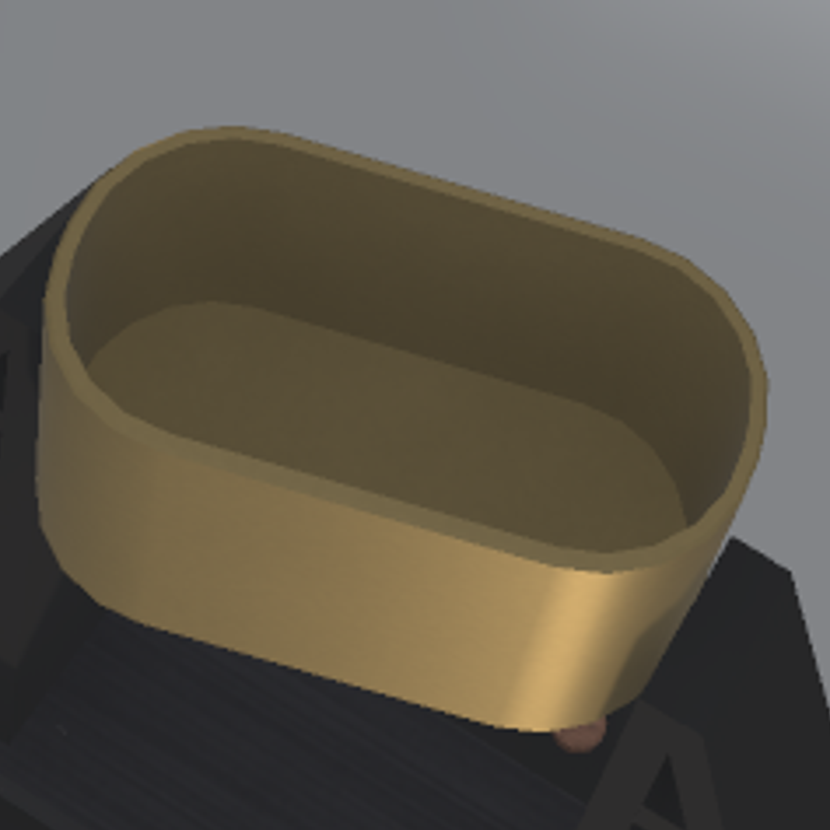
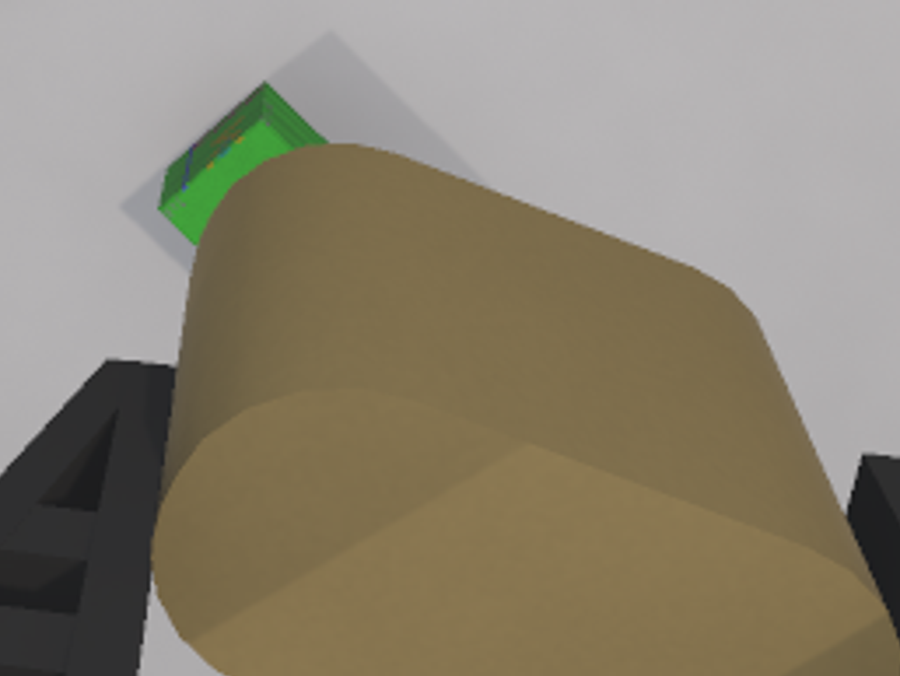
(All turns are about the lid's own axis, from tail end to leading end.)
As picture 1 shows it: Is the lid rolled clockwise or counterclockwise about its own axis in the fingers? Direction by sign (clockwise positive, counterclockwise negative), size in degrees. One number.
-16
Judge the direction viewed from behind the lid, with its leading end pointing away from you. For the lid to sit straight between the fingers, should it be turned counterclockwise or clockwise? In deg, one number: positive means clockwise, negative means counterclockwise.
-16
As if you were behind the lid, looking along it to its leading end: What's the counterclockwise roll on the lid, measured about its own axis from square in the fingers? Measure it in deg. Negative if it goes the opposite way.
-16
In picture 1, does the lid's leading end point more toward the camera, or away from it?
toward
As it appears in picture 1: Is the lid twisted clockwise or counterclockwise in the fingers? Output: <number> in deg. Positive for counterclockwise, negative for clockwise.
+16
